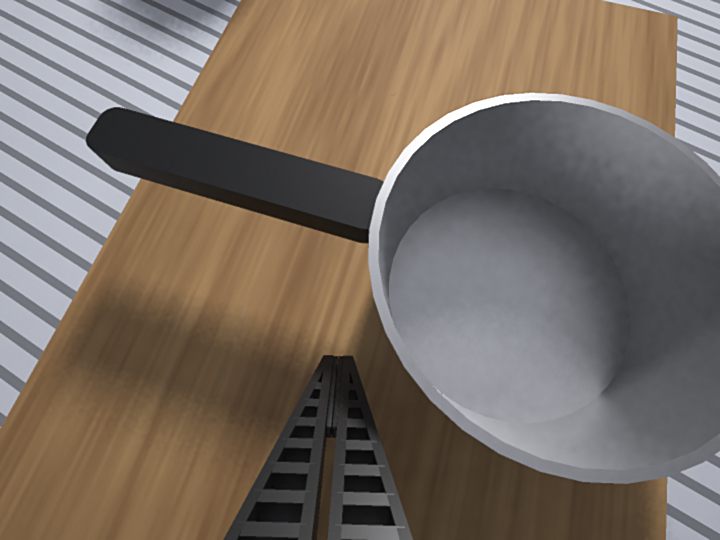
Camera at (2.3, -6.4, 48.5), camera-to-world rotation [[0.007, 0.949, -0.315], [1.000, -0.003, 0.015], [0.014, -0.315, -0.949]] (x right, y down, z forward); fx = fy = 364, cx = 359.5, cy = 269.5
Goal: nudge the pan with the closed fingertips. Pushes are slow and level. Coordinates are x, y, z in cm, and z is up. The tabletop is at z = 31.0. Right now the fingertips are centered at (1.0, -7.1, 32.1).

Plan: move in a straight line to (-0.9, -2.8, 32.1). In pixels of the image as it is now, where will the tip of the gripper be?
(431, 317)

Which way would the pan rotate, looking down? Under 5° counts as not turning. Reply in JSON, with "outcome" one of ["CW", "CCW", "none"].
{"outcome": "none"}
